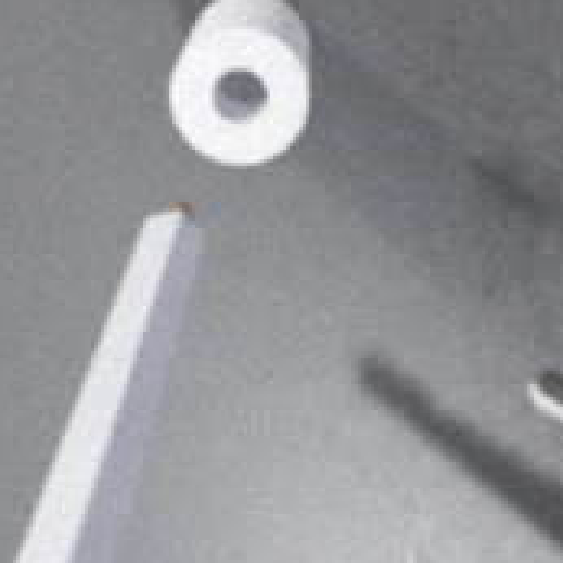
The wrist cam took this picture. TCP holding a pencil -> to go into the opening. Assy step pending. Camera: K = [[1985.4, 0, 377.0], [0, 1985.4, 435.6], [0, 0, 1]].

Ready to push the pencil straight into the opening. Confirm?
Not yet. Swing the pencil's tail end 3° up in the image, pivoting on its leading end. Move the pencil 5 mm right and 3 mm up in the image. Then guide it straight in.
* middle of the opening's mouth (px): (239, 96)
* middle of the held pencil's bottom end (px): (184, 204)
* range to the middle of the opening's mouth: 35.4 cm
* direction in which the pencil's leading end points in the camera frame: [0.00, -0.38, 0.92]
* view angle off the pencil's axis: 17°
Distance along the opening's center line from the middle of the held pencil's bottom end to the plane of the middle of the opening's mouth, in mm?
Hard to tell from nearly end-on: about 65 to 101 mm. A look from the side would help.
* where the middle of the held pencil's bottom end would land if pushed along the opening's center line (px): (212, 115)
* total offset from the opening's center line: 6 mm
